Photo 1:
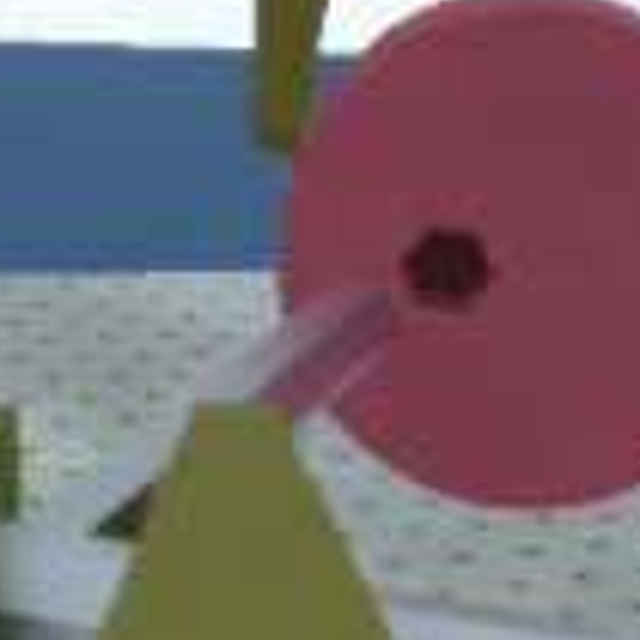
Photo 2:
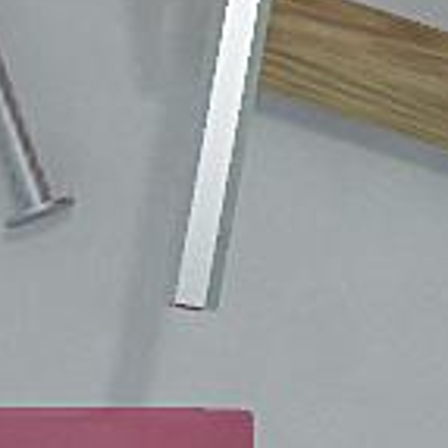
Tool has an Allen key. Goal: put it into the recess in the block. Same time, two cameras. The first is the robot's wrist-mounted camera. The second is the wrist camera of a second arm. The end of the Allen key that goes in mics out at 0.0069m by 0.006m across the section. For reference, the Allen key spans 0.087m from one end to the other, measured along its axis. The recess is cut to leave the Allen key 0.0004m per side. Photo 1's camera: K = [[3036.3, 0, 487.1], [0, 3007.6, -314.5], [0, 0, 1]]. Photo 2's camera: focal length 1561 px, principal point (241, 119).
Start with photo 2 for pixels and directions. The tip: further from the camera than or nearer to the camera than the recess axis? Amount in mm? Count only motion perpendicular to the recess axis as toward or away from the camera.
further, 2.4 mm

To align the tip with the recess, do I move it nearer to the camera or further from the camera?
nearer

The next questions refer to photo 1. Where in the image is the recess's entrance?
(447, 272)

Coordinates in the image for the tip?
(356, 320)

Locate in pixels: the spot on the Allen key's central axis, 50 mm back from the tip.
(199, 454)

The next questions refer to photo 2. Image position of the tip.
(188, 309)

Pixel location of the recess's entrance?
(128, 410)

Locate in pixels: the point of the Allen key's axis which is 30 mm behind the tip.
(231, 63)

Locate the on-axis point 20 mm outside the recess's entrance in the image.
(130, 236)

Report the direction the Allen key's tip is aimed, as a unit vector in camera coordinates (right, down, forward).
[-0.17, 0.97, -0.15]

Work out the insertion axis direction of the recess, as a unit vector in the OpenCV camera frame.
[0.00, 0.99, -0.16]

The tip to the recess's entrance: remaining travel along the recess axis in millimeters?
11.7 mm

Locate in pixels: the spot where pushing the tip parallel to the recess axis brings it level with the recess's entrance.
(187, 409)

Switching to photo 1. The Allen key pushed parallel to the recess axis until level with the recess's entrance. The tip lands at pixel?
(360, 290)

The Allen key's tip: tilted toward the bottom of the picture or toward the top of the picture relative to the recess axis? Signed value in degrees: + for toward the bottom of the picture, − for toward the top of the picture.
2

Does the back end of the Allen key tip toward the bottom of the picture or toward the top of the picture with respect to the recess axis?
up
